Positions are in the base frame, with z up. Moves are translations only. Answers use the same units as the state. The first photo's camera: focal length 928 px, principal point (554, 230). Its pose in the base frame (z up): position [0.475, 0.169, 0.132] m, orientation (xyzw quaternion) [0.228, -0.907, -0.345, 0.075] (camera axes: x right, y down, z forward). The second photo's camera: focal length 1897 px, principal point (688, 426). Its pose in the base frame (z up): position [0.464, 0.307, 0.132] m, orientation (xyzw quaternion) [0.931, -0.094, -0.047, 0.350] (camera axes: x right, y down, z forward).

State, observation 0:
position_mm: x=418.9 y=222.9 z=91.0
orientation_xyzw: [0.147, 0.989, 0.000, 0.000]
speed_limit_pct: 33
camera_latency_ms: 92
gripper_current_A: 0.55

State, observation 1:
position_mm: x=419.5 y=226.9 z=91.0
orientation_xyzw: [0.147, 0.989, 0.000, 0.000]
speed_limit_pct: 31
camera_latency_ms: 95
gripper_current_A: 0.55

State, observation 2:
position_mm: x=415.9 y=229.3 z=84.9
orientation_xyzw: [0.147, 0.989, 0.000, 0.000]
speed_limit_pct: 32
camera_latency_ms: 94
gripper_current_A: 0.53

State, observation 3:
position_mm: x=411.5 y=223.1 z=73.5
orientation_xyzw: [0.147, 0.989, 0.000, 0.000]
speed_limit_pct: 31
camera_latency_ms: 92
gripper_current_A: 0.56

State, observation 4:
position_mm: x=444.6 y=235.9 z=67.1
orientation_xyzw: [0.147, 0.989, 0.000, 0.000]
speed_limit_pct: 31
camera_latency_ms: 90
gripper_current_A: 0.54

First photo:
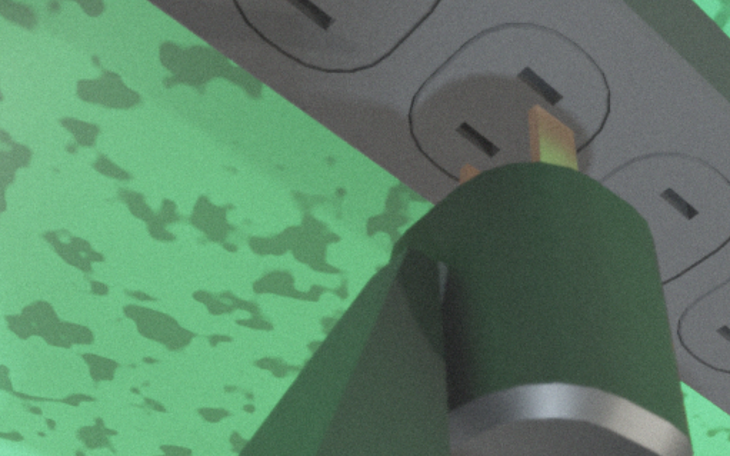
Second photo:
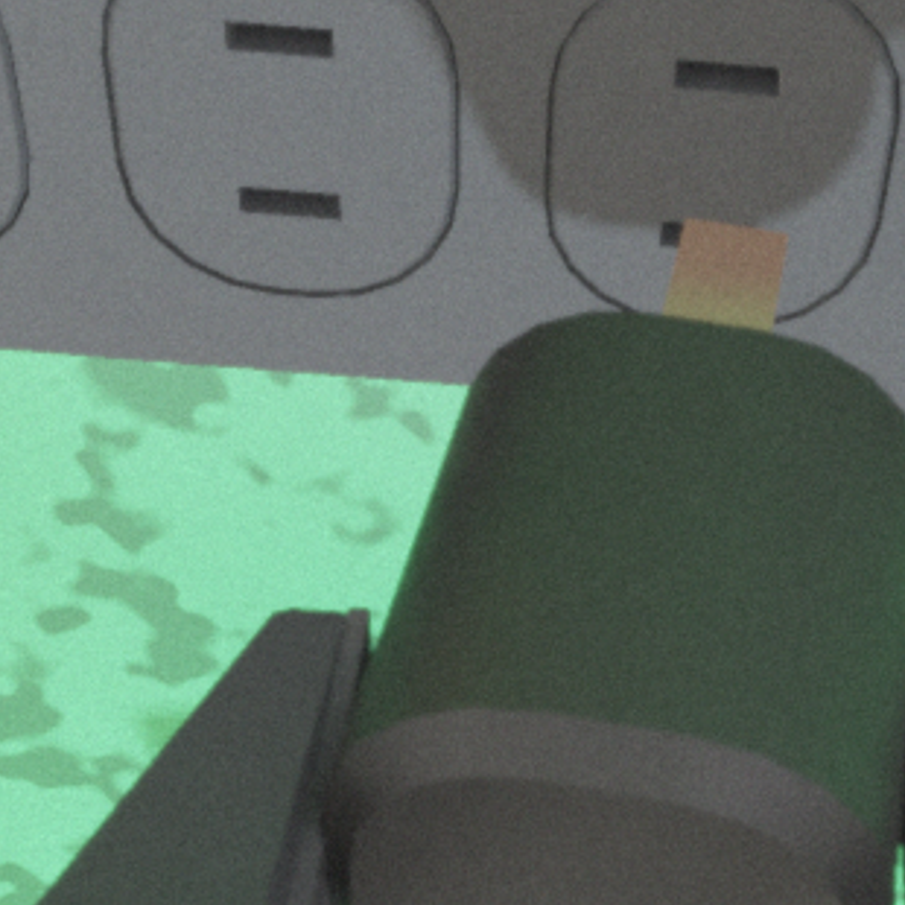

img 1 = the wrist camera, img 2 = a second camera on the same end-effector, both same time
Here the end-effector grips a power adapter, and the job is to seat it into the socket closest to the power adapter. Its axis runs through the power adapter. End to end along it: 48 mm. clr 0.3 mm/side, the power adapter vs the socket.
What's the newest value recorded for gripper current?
0.54 A

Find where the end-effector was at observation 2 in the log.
x=415.9 y=229.3 z=84.9
